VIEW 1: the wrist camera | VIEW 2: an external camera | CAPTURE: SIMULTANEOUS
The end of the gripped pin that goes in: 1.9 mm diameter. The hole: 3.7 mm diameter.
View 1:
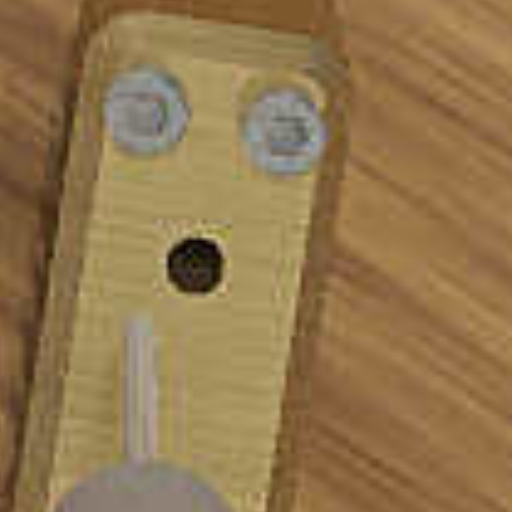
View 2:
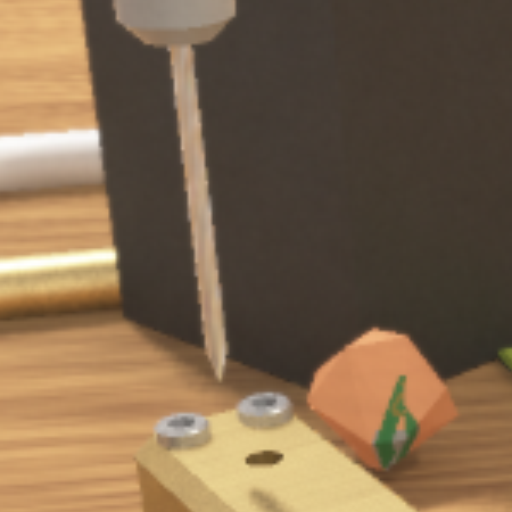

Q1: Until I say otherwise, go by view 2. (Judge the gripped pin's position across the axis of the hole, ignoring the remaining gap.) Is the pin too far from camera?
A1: No
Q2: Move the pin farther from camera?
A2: Yes
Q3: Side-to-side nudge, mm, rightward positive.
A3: 3.3 mm
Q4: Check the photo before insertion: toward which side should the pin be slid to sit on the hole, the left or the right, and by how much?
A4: The right, 3.3 mm
